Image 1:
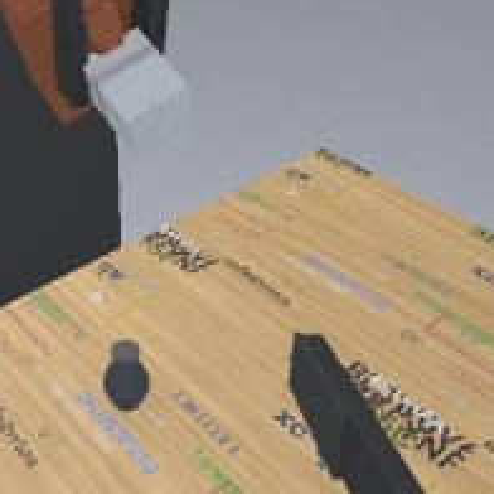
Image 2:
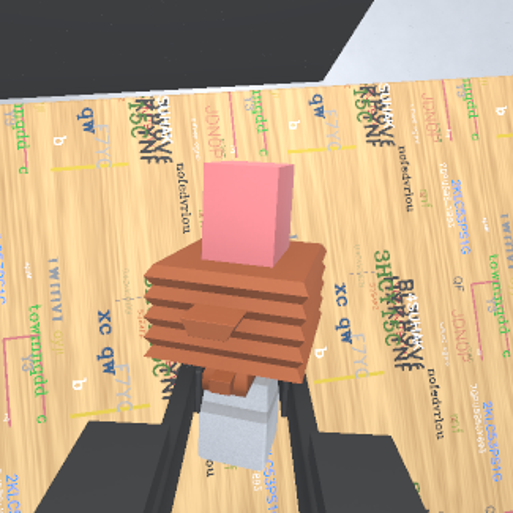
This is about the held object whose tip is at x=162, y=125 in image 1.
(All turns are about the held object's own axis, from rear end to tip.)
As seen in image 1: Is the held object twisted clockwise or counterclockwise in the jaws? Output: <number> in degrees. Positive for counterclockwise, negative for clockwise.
14
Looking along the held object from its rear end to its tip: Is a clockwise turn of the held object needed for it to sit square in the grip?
No
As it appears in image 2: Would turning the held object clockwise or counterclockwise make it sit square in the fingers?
Counterclockwise
